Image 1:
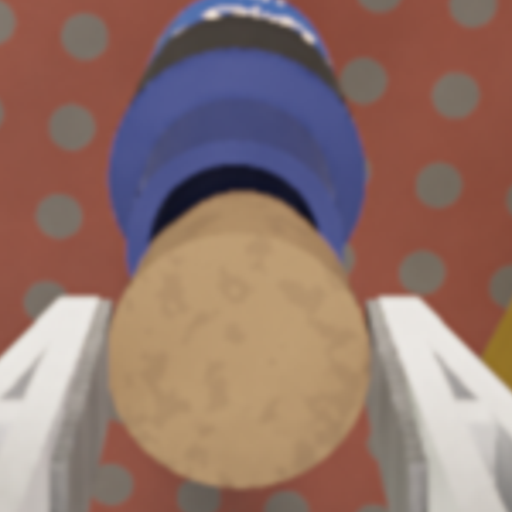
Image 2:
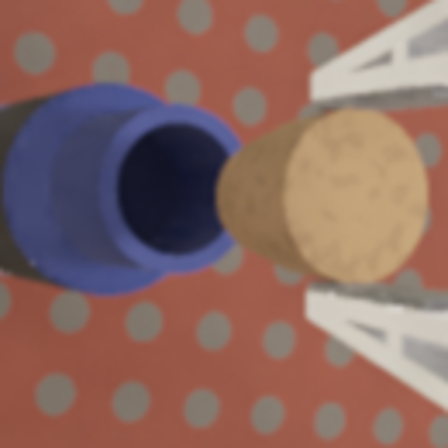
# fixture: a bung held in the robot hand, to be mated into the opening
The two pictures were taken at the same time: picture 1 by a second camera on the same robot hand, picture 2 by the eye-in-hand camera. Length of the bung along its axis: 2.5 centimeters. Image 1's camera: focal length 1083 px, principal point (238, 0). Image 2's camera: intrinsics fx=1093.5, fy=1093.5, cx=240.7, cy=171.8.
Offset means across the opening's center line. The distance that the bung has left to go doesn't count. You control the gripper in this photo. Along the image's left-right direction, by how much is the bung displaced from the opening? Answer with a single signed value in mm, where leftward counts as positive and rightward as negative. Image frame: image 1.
-1.1 mm

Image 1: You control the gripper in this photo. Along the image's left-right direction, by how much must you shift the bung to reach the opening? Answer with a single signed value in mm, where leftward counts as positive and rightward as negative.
+1.1 mm

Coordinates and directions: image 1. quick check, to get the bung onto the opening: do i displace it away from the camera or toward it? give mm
away from the camera, 5.4 mm
